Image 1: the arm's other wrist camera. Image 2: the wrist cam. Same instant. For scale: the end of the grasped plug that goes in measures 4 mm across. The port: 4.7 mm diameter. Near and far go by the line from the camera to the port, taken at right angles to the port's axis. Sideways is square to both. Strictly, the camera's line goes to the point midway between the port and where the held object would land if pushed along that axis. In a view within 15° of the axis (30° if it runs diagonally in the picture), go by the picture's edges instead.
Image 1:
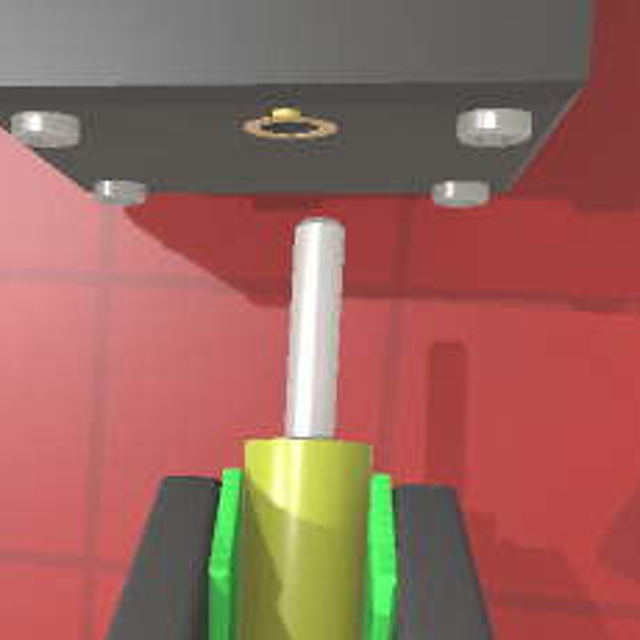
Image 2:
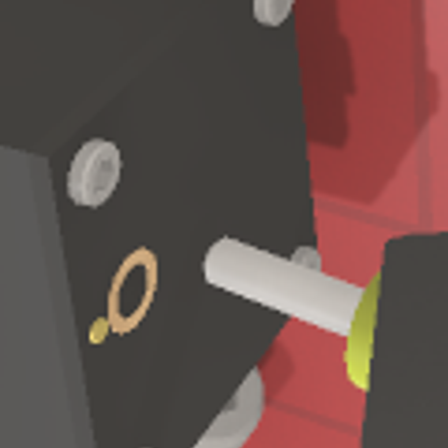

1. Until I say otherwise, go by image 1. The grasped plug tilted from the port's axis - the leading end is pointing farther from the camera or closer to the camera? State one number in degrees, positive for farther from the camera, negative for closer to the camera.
7
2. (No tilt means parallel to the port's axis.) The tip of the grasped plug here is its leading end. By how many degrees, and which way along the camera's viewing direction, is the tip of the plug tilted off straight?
7° away from the camera
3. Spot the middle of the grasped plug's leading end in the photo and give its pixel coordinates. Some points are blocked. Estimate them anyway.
x=320, y=222
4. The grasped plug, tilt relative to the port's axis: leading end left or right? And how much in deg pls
0 degrees
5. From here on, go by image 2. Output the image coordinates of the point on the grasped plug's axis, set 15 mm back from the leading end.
x=352, y=311
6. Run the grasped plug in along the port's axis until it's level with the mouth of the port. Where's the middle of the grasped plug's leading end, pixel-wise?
x=152, y=241
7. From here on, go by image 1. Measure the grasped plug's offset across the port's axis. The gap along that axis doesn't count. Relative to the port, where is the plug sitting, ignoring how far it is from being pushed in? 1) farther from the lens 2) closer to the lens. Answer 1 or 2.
1
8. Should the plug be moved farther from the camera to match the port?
No
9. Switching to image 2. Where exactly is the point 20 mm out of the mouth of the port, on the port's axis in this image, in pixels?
x=328, y=346
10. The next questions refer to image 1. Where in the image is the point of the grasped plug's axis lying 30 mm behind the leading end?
x=301, y=590
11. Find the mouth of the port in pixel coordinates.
x=290, y=127
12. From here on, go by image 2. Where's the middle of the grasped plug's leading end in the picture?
x=214, y=258
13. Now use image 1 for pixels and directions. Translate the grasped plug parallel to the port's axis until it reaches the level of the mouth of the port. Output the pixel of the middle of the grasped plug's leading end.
x=324, y=137
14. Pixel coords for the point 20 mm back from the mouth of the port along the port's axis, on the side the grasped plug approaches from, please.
x=279, y=388
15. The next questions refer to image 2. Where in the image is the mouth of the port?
x=132, y=290
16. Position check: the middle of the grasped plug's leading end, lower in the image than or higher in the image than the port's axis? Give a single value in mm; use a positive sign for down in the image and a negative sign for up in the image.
-4.3
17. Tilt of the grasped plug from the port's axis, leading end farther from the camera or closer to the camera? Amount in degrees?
Farther, 5 degrees
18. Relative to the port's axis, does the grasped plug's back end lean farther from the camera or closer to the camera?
Closer
